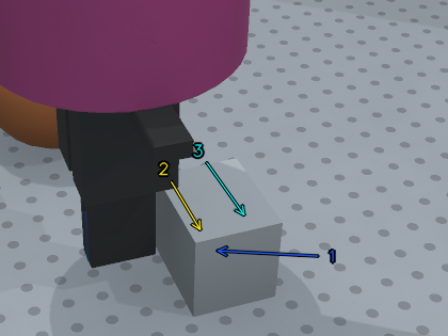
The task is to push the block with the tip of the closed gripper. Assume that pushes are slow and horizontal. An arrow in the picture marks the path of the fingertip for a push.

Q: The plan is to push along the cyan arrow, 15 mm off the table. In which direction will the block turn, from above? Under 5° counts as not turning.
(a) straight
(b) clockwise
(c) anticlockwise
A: b
